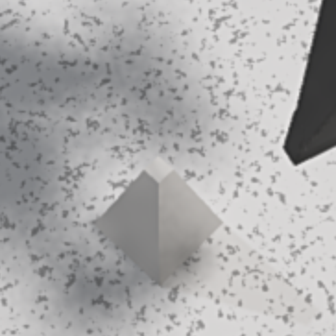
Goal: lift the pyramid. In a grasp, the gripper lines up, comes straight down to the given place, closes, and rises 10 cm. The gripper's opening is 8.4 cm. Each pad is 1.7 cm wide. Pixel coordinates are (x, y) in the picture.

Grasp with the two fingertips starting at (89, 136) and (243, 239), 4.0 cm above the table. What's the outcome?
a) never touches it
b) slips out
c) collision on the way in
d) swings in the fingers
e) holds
e
